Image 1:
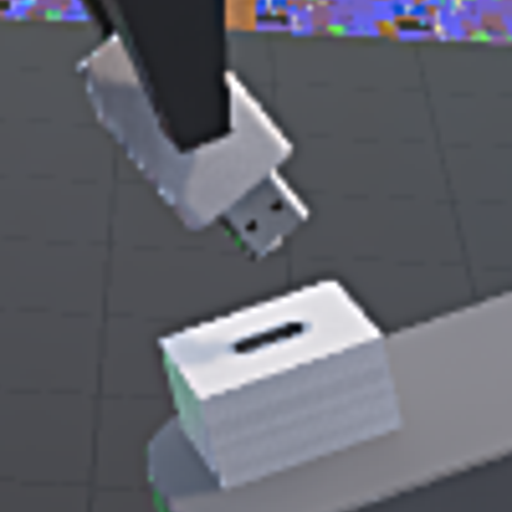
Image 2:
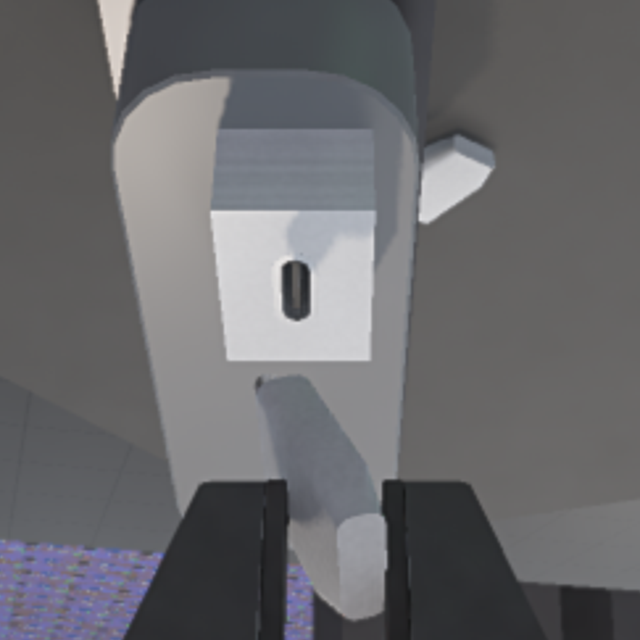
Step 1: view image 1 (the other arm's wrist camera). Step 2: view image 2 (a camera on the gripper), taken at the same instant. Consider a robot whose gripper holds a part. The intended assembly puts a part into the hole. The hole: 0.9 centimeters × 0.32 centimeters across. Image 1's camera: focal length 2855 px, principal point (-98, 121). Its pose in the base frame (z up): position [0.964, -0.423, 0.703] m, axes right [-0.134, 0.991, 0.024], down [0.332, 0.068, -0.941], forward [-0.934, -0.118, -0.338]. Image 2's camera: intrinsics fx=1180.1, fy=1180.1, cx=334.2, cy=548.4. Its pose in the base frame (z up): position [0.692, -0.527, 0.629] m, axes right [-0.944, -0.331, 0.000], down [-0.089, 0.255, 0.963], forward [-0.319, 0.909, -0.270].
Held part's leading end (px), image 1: (280, 238)
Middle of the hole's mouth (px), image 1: (268, 338)
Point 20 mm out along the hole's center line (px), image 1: (230, 186)
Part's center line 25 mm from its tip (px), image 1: (141, 68)
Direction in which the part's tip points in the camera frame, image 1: [0.64, 0.77, 0.08]
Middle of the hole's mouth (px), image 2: (295, 291)
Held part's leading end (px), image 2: (268, 408)
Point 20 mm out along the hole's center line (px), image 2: (292, 439)
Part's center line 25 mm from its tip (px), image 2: (345, 538)
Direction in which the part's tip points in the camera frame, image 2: [-0.31, -0.54, 0.78]
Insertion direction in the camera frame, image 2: [0.00, -0.84, 0.54]
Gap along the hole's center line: 13.1 mm
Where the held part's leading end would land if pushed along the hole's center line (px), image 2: (272, 315)
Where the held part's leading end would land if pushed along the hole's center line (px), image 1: (305, 337)

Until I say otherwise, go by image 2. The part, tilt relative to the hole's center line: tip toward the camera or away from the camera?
Away

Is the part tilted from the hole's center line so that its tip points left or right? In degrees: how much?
Left, 17°

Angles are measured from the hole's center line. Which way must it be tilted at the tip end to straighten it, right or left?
right

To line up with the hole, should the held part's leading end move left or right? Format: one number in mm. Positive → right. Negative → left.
2.5

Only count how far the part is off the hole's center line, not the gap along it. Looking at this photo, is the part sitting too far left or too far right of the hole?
It's sitting too far left.

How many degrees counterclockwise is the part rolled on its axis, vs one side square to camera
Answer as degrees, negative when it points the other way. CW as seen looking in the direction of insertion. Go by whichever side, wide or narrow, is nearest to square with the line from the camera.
-22

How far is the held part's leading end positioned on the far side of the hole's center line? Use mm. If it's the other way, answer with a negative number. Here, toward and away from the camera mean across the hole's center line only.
3.8

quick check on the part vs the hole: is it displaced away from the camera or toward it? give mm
away from the camera, 3.8 mm

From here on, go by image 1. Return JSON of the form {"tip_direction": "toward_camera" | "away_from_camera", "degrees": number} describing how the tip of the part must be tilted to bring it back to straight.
{"tip_direction": "away_from_camera", "degrees": 14}
